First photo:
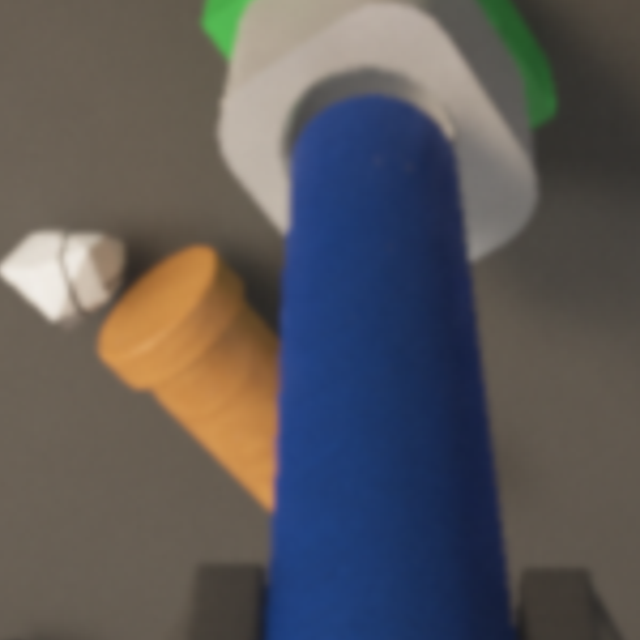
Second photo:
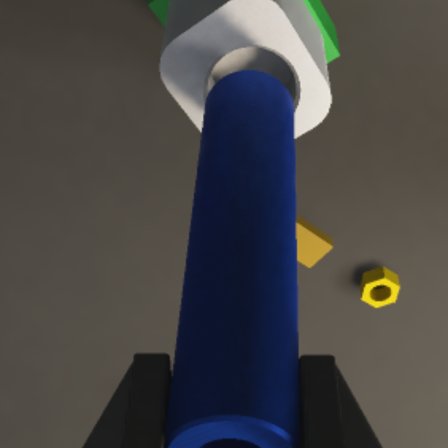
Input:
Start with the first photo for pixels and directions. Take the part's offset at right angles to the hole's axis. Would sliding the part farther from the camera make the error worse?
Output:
No
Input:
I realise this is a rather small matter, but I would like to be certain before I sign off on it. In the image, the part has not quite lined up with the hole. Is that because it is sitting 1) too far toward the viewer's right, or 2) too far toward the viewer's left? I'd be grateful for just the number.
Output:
1
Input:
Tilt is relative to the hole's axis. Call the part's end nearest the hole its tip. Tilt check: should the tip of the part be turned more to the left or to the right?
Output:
right
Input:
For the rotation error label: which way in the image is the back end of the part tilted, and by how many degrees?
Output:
Right, 2°
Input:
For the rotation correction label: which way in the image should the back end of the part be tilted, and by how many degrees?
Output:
Left, 2°
